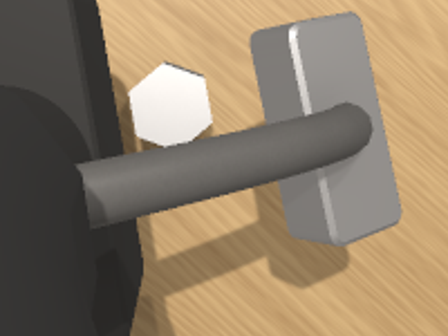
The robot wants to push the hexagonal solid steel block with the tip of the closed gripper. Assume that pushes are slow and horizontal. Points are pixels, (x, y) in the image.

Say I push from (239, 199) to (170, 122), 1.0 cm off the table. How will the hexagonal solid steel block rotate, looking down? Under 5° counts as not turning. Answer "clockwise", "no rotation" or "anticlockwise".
clockwise
